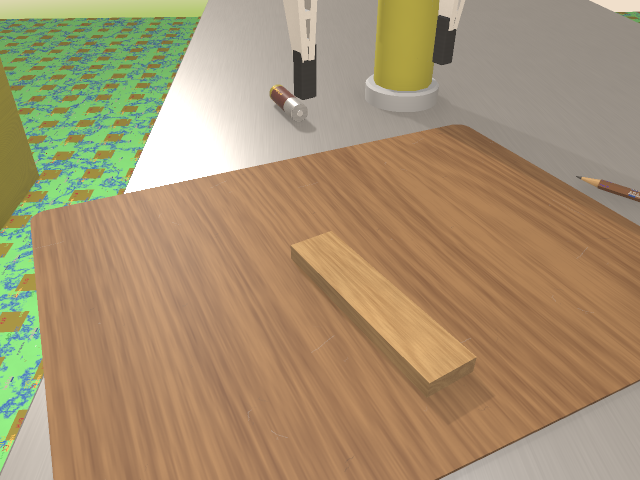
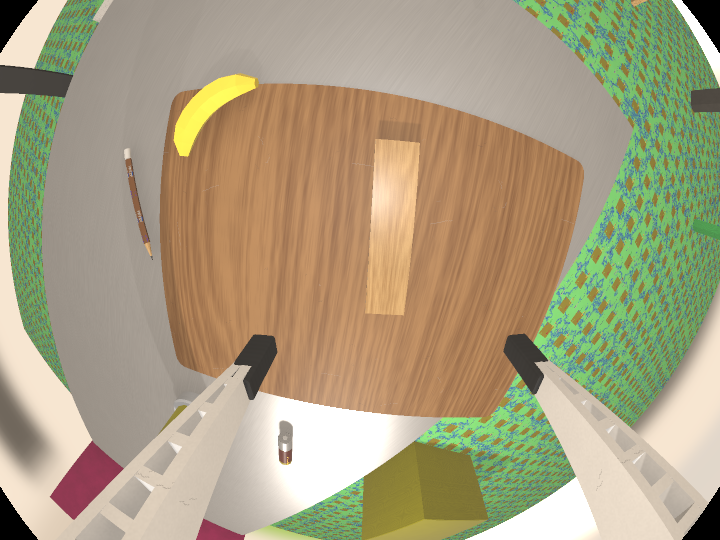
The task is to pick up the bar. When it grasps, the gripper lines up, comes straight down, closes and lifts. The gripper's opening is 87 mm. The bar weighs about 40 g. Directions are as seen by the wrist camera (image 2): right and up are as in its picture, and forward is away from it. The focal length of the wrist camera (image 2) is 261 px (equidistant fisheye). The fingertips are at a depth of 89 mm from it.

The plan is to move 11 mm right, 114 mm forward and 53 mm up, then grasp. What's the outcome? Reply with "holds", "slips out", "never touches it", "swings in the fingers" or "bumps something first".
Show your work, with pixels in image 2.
Open fingertips: (334, 238) and (443, 240)
Their height above the table: 24 mm
Way in: clear.
Between the pads: nothing. They close 12 mm short of it.
Answer: never touches it

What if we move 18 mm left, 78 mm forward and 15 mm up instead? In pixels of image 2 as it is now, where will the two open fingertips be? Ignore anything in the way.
(286, 288) and (419, 290)
